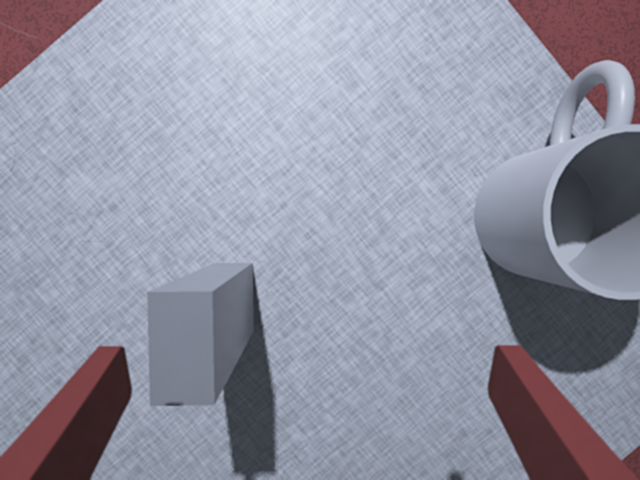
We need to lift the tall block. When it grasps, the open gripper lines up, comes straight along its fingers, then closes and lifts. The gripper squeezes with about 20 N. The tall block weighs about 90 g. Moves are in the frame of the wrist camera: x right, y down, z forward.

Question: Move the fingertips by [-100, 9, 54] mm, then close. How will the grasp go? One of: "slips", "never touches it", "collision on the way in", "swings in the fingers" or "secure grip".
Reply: collision on the way in
